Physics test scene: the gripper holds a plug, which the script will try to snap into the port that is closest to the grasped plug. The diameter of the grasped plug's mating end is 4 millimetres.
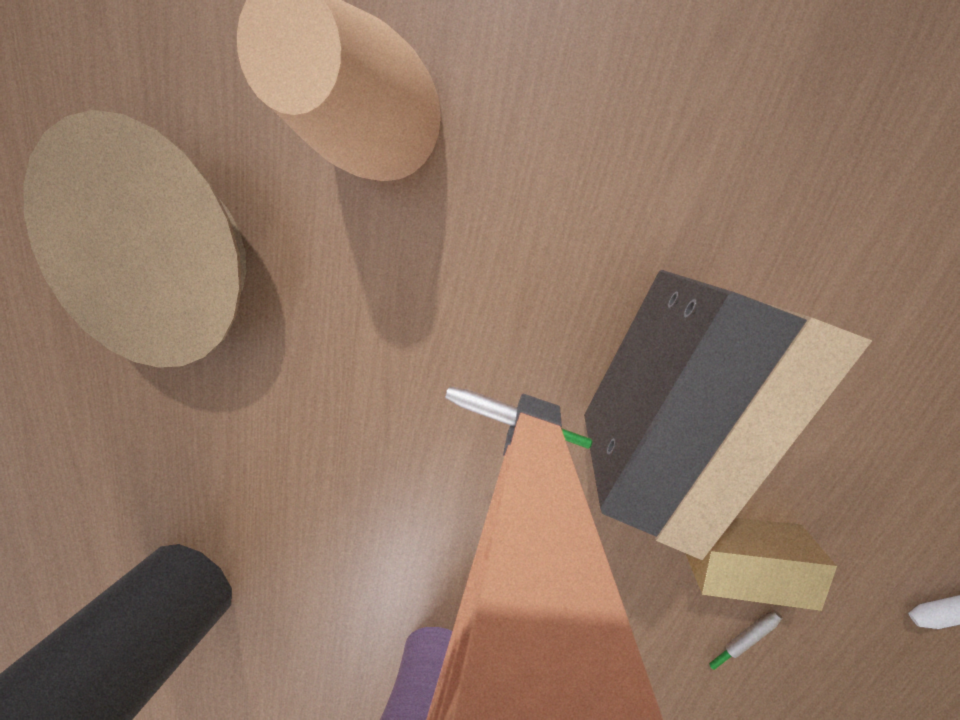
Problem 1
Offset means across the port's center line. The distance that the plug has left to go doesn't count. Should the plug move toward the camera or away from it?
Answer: away

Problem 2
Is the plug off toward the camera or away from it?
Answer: toward

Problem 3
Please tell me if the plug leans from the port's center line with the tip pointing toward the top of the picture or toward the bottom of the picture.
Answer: up

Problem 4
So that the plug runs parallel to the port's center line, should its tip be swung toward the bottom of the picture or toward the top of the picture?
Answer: down

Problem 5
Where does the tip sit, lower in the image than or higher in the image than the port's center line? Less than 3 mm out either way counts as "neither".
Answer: neither
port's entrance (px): x=611, y=446
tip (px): x=590, y=444
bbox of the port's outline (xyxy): [608, 440, 614, 452]
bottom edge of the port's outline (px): x=608, y=452
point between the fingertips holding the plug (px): x=532, y=420
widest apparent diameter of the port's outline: 12 px
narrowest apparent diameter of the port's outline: 4 px
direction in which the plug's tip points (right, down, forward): [0.94, 0.33, -0.07]
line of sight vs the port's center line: 71°
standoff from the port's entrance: 0.0085 m
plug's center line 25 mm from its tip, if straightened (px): x=528, y=418
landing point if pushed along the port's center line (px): x=612, y=453
